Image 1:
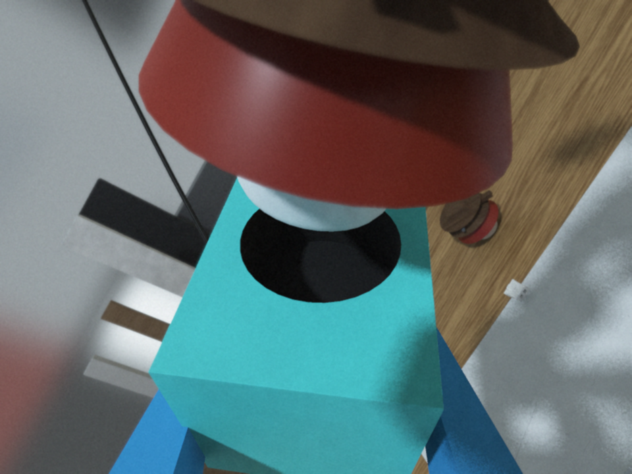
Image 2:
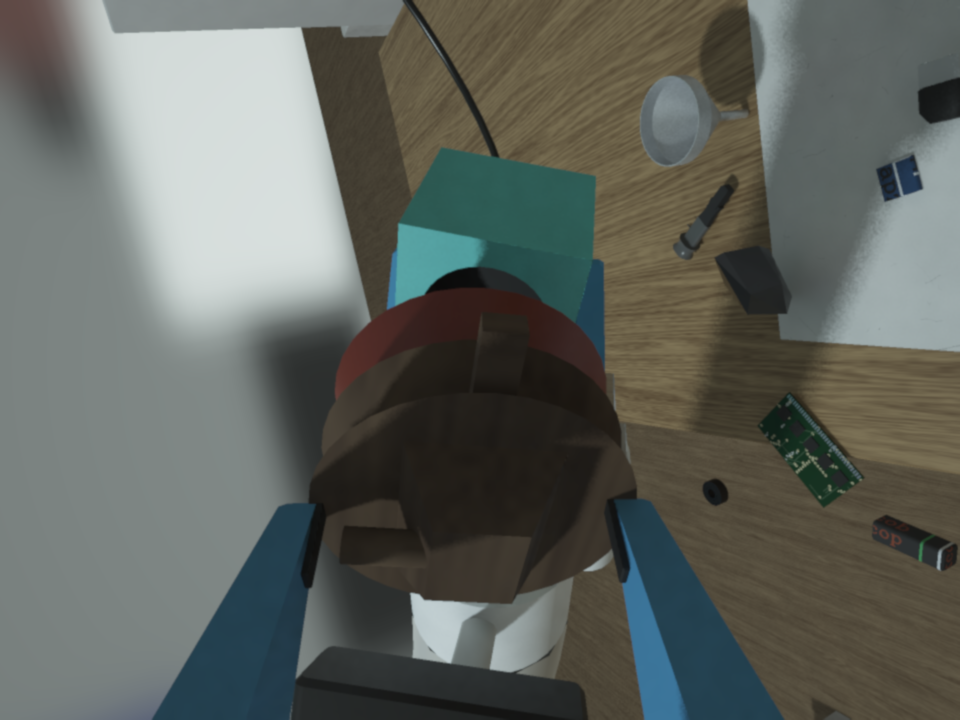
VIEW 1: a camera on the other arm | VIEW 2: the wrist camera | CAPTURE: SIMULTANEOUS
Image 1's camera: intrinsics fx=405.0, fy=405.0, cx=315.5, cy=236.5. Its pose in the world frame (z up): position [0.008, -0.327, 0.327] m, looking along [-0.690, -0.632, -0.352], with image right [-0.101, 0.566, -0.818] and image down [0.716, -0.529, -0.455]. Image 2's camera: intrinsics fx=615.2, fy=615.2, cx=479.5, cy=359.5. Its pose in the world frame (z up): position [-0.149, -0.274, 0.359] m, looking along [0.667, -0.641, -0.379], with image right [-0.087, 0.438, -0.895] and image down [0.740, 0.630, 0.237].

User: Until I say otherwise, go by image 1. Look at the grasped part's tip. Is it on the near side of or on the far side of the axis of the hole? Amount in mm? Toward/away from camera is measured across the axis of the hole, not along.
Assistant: Far side, 1.8 mm
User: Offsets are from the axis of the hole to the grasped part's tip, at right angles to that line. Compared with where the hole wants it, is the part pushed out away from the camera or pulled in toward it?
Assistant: Pushed out
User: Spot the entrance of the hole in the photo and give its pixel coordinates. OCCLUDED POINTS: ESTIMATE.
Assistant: (320, 237)
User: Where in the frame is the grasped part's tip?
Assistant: (314, 180)
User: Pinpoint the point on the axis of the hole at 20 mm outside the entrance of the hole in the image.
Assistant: (319, 156)
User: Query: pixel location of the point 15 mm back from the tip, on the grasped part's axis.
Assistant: (330, 106)
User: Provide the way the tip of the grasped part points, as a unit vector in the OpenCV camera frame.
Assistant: [-0.17, 0.71, 0.68]
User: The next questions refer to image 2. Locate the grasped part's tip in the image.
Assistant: (470, 350)
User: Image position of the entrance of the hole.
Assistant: (483, 323)
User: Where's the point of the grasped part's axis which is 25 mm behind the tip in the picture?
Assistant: (472, 425)
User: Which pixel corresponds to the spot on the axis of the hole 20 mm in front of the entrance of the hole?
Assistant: (470, 374)
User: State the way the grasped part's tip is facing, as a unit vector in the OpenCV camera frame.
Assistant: [-0.02, -0.63, 0.78]
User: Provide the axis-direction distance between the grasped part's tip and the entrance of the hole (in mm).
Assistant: 13.6 mm
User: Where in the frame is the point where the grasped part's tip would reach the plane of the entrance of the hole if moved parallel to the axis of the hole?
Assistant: (479, 317)
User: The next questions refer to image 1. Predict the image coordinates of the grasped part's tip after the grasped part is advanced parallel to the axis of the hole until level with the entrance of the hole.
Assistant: (315, 231)
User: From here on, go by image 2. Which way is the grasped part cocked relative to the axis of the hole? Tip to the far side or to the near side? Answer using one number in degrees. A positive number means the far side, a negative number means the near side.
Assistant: 3
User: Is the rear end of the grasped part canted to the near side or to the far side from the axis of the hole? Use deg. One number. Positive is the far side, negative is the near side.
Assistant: -3
